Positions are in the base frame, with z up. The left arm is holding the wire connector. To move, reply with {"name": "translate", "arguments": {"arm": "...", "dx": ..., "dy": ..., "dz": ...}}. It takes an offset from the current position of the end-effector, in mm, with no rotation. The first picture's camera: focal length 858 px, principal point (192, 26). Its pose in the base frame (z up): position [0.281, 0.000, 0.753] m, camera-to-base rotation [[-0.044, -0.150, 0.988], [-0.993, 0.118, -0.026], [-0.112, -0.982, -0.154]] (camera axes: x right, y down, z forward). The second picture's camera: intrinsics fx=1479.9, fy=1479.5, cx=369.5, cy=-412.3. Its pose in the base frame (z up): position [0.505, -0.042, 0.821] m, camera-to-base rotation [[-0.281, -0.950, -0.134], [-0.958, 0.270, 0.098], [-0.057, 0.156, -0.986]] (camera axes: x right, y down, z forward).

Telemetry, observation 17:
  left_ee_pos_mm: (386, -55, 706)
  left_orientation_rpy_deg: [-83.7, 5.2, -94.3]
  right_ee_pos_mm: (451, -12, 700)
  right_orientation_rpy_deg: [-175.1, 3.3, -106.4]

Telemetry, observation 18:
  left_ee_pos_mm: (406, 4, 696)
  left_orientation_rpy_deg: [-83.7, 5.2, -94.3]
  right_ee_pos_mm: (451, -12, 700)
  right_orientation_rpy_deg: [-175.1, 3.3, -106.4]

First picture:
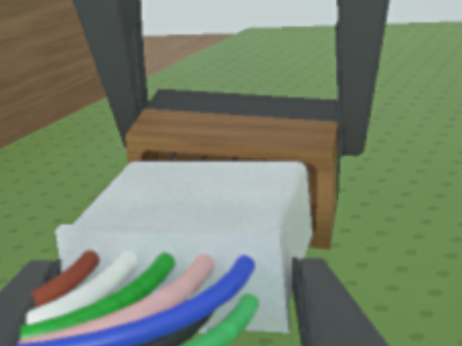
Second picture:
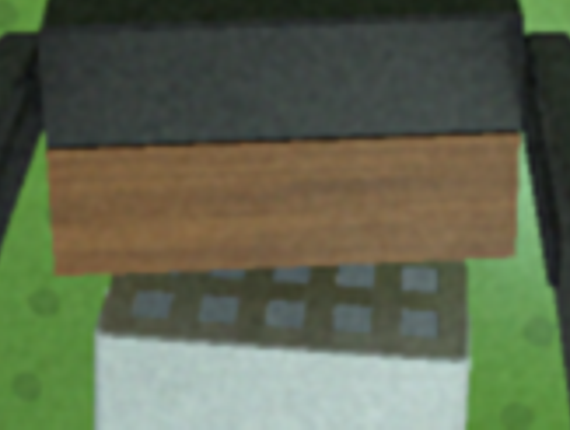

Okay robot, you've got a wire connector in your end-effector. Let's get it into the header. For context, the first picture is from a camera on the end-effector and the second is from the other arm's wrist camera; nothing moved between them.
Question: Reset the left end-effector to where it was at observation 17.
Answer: {"name": "translate", "arguments": {"arm": "left", "dx": -20, "dy": -59, "dz": 10}}
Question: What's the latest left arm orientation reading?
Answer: [-83.7, 5.2, -94.3]
